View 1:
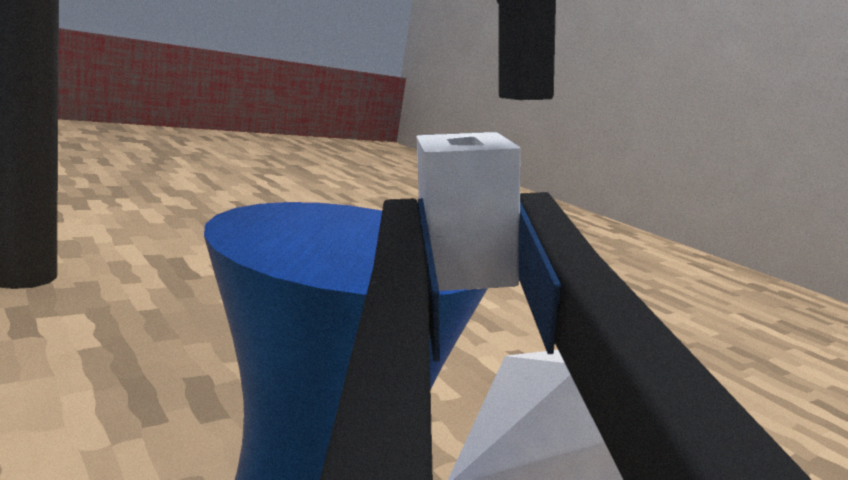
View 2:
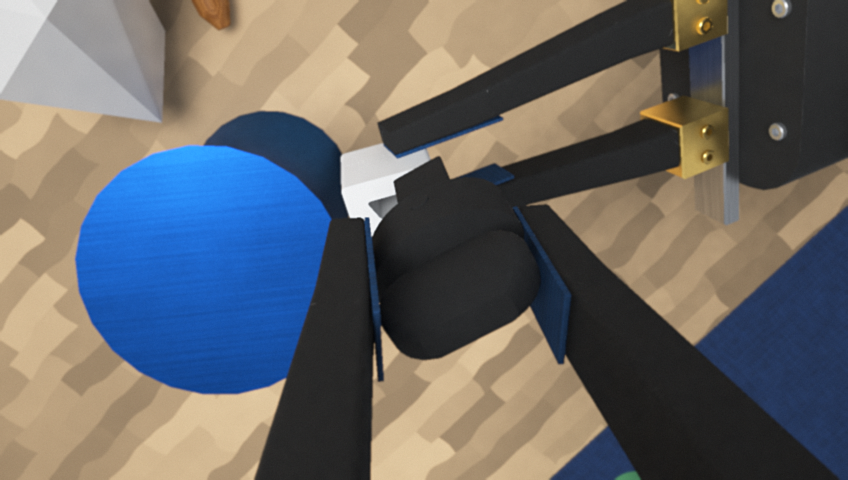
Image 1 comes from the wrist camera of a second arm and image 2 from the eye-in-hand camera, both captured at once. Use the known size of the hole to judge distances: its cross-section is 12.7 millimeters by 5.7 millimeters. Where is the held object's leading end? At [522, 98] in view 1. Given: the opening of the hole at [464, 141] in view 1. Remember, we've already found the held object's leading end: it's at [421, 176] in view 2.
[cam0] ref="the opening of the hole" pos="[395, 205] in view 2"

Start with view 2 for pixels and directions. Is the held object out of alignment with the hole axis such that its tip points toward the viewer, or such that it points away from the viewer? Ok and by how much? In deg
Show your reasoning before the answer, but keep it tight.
If it were straight, the held object would be seen about 23° from end-on
It's seen about 23° from end-on
Its tail end leans 23 - 23 = 0°
Answer: 0 degrees

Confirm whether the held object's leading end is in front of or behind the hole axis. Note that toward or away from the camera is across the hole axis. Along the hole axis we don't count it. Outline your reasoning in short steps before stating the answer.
View 2: tip at [421, 176], hole at [395, 205]
View 1: tip at [522, 98], hole at [464, 141]
Let g be the gap along the axis, d the offset away from view 2's camera, and s the offset to the right in view 2
s ≈ 7.6 mm
In view 2 it looks -5.3 mm out along the axis: 0.42 g + 0.91 d - 0.05 s = -5.3
In view 1 it looks 6.8 mm out along the axis: 0.99 g - 0.01 d - 0.13 s = 6.8
Solving: g = 7.8 mm, d = -9.0 mm
Answer: in front

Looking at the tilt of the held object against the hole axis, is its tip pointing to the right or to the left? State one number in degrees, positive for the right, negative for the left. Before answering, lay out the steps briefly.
Tip at [421, 176]
50 mm back along its center line: [458, 293]
If it were straight, that would be at [458, 293]
The difference has a component of 0.0 px to the right
At about 6.3 px/mm, that's 0.0 / 6.3 = 0.0 mm
Its tail end leans asin(0.0 / 50) = 0° that way
Answer: 0

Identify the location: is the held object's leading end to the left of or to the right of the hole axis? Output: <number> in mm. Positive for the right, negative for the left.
7.6

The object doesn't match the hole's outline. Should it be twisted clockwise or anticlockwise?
clockwise
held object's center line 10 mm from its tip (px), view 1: [523, 34]
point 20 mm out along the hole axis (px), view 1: [462, 23]
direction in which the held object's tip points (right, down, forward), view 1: [0.03, 0.96, 0.28]
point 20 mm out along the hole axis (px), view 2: [402, 243]
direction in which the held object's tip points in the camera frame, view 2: [-0.12, -0.46, 0.88]
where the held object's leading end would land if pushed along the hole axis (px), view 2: [417, 164]
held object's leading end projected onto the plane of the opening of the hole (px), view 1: [521, 145]
